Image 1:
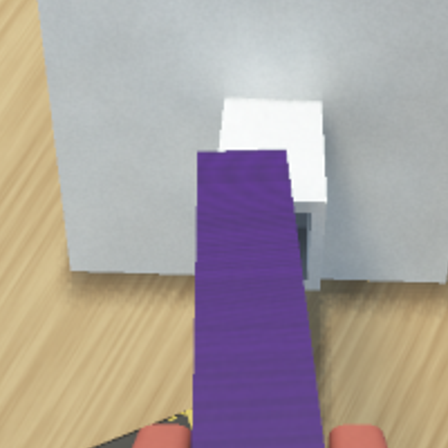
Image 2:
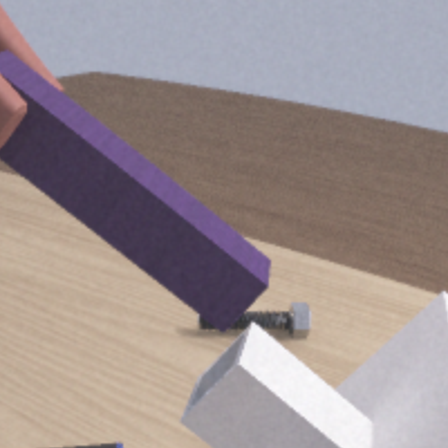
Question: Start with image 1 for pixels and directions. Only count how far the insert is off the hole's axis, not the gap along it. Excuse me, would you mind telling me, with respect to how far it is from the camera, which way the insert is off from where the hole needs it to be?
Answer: Too near the camera
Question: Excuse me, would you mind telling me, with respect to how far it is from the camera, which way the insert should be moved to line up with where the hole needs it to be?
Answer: Farther from the camera
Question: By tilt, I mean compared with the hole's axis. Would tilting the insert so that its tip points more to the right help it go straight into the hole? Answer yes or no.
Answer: yes
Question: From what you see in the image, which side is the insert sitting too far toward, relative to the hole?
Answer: The left
